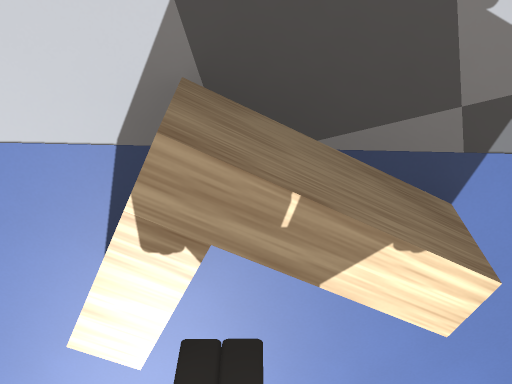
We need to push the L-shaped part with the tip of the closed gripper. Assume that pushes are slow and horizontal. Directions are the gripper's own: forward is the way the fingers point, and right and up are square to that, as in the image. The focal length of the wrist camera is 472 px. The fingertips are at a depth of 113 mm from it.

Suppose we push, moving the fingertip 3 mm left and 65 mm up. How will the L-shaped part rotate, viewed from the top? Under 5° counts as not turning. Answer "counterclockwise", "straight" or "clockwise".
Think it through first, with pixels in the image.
The push goes from (223, 359) to (184, 101).
In the image, it goes mostly up.
The center of mass is at (252, 224). Projected to the push's height, it's at (251, 253).
The push's line passes left of the center of mass.
Pushing up, left of the center of mass, turns it clockwise.
Answer: clockwise
